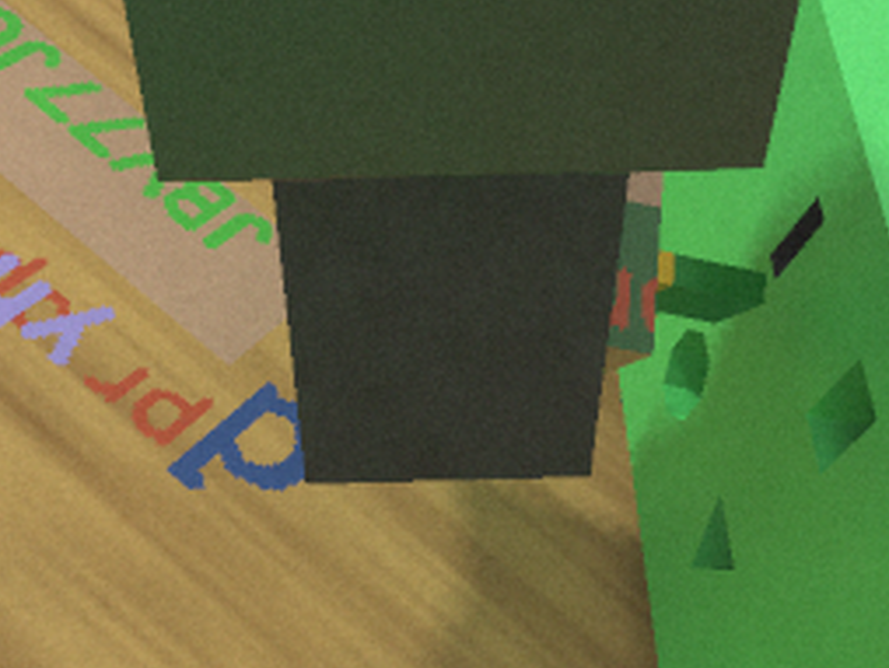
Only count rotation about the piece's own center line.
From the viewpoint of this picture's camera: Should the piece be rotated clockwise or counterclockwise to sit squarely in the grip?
Counterclockwise
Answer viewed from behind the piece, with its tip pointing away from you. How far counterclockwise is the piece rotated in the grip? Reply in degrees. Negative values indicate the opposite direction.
-28
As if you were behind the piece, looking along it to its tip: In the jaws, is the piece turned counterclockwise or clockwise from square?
Clockwise
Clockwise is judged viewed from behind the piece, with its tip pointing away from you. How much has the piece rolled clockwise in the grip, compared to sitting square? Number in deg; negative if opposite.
+28
